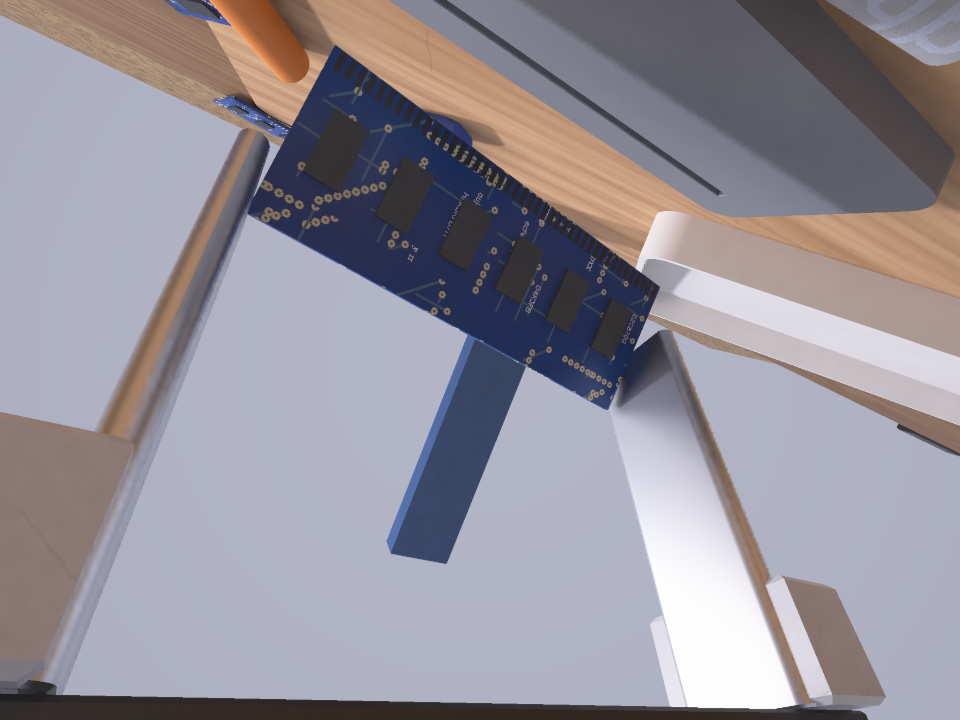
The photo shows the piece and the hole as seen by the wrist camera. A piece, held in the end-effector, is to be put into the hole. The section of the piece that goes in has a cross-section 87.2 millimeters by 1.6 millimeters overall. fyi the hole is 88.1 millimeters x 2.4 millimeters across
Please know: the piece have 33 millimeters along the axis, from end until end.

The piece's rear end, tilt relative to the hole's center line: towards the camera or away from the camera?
towards
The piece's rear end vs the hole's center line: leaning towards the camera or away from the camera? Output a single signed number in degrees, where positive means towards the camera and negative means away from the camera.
10
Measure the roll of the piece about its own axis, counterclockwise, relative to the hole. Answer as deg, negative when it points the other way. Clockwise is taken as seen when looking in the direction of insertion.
0
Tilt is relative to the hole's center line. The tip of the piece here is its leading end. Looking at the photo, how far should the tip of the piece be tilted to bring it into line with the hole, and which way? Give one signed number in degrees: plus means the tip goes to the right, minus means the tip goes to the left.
-3°
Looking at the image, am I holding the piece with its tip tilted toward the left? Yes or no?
No
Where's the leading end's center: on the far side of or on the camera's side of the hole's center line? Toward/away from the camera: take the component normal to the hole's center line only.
camera's side
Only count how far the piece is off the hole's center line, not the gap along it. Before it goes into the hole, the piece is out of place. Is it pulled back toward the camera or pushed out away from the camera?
Pulled back
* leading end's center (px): [524, 187]
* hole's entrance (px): [589, 103]
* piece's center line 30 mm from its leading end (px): [465, 314]
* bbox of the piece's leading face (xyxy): [344, 52, 655, 282]
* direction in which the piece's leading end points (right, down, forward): [0.41, -0.90, 0.11]
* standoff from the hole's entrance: 21.8 mm
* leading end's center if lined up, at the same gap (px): [551, 200]
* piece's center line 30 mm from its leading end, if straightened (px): [472, 319]
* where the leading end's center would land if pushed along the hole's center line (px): [563, 87]
